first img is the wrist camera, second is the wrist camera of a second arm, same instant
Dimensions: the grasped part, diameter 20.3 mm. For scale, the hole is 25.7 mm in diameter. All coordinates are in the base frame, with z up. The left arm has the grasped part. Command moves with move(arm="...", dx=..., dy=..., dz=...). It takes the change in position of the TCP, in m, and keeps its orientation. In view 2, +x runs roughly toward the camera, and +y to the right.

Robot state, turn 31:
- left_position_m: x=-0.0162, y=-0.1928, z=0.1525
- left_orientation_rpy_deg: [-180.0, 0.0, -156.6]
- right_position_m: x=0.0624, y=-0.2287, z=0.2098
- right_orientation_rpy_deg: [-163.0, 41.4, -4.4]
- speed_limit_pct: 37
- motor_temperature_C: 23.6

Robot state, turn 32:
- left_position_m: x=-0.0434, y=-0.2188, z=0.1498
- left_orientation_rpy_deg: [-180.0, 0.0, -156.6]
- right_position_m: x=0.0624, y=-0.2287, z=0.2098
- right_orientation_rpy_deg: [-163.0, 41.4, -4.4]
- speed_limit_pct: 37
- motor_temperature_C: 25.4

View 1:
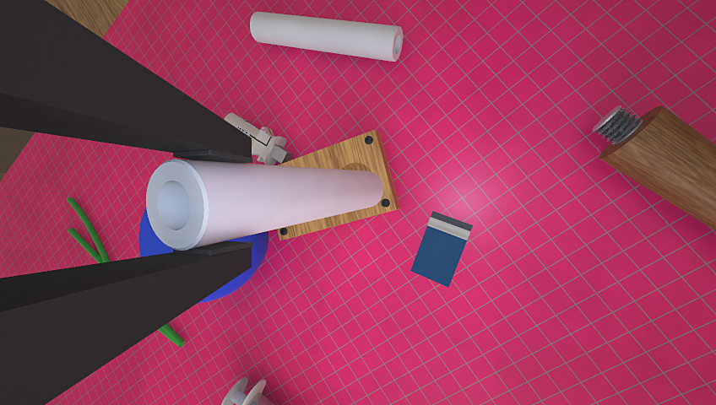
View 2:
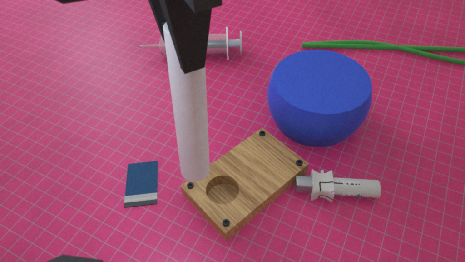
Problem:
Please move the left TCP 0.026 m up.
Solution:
move(arm="left", dx=0.0000, dy=0.0000, dz=0.0260)
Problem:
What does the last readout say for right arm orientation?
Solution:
[-163.0, 41.4, -4.4]
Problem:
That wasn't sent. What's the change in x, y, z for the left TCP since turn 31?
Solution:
x=-0.0272, y=-0.0260, z=-0.0027
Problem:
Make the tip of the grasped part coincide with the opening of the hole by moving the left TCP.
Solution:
move(arm="left", dx=-0.0008, dy=0.0178, dz=-0.0282)
